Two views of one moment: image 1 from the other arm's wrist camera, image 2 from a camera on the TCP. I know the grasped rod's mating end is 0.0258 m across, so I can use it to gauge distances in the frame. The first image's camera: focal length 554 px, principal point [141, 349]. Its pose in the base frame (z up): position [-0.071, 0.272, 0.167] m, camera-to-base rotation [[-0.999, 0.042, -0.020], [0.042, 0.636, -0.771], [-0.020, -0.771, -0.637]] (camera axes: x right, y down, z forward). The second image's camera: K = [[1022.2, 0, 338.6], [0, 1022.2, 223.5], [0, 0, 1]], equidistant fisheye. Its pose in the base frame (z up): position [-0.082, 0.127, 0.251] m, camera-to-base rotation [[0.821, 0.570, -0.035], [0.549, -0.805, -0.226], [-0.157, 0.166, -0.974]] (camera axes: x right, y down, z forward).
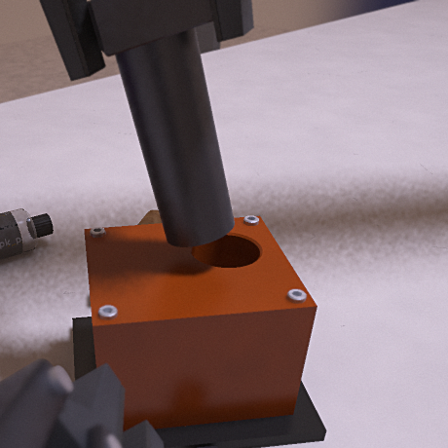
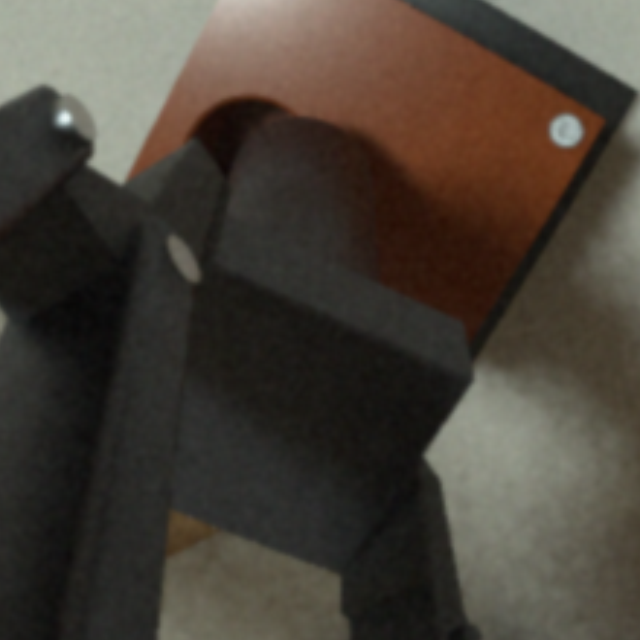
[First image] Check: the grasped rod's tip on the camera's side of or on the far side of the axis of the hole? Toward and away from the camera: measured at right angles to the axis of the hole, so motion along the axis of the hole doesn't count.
Camera's side
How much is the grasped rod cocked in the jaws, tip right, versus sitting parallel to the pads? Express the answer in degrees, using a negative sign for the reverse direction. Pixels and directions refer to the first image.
0
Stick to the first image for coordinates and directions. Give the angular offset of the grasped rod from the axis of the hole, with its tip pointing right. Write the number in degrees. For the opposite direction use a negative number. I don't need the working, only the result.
16
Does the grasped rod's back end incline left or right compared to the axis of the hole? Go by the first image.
Left
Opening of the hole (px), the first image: [225, 249]
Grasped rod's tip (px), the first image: [200, 230]
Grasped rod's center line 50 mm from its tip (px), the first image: [165, 89]
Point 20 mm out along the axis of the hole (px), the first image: [230, 201]
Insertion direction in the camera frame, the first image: [0.02, 0.77, 0.64]
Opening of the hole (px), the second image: [249, 167]
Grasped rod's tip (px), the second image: [301, 184]
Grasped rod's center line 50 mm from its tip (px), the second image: [288, 312]
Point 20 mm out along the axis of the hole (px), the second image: [221, 179]
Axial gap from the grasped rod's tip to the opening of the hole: 11.4 mm
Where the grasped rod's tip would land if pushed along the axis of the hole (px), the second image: [312, 176]
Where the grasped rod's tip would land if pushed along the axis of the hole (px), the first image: [198, 257]
